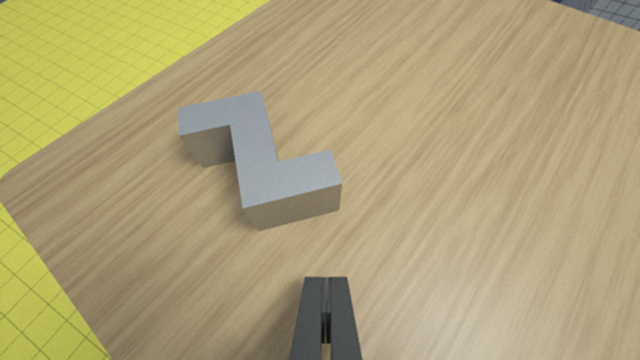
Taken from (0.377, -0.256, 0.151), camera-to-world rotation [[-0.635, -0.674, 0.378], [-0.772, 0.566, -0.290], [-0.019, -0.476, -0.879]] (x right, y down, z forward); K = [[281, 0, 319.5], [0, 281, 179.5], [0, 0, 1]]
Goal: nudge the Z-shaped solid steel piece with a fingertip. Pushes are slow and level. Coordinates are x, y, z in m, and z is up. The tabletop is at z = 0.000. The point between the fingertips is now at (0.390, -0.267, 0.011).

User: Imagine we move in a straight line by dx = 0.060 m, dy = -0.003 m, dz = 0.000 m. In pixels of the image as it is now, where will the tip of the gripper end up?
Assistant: (260, 198)

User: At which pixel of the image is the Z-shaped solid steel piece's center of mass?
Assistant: (259, 159)

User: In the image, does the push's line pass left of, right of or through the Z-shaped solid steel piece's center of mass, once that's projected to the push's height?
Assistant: Left of it

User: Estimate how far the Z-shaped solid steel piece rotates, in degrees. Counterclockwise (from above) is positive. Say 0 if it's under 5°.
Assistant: -15
